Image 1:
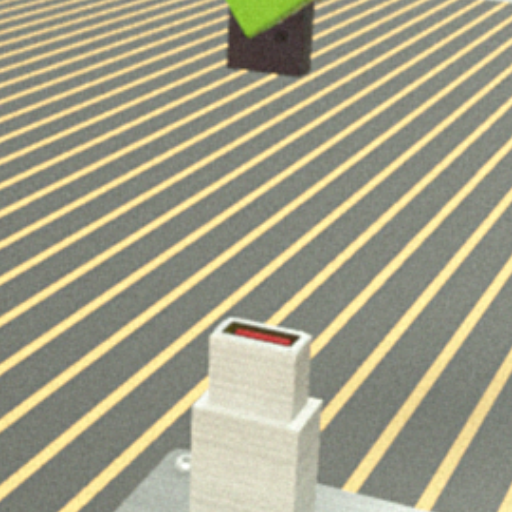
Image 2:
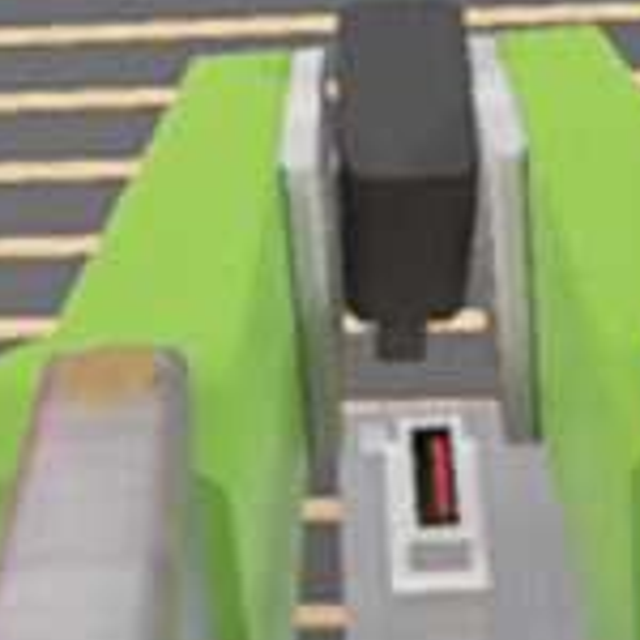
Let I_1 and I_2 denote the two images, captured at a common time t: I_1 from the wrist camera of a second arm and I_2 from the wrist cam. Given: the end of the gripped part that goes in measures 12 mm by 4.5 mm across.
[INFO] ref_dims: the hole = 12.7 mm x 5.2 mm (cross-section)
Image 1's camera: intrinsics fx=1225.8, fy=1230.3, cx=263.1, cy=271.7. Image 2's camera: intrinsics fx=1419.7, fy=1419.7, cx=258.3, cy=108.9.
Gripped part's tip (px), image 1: [268, 70]
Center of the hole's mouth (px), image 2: [434, 475]
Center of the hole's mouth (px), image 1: [261, 334]
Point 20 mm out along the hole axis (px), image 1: [266, 221]
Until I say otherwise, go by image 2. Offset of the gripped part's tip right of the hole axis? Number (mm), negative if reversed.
-3.1
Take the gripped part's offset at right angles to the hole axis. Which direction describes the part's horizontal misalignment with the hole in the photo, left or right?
Left
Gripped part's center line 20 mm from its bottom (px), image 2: [401, 191]
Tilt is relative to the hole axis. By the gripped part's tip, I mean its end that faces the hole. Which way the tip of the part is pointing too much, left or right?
It points too much to the left.
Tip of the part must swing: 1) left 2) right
2
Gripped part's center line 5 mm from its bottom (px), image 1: [270, 37]
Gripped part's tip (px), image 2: [397, 305]
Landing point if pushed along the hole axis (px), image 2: [408, 479]
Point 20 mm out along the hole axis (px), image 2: [432, 408]
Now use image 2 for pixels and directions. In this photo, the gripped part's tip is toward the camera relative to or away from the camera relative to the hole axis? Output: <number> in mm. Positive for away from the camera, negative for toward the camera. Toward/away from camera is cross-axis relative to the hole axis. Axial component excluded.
-0.4
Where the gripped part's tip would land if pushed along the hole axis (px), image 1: [255, 342]
